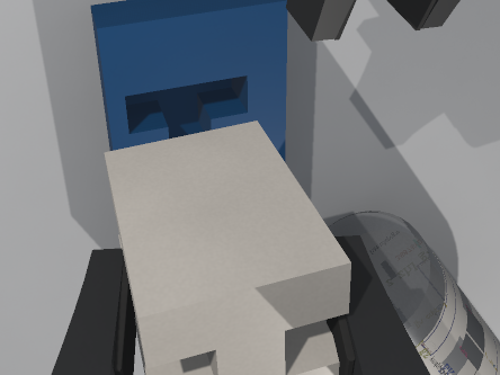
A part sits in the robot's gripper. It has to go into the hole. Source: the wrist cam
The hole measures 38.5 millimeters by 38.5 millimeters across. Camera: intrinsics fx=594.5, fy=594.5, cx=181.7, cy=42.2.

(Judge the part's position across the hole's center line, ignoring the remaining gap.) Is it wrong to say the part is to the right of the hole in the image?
Yes

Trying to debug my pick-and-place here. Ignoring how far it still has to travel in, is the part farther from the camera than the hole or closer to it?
Closer

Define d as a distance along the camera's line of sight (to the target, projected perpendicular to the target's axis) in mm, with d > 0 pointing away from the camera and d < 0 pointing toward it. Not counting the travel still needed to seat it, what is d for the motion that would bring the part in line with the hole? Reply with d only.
12

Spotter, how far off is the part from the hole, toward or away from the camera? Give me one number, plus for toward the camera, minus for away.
+12 mm
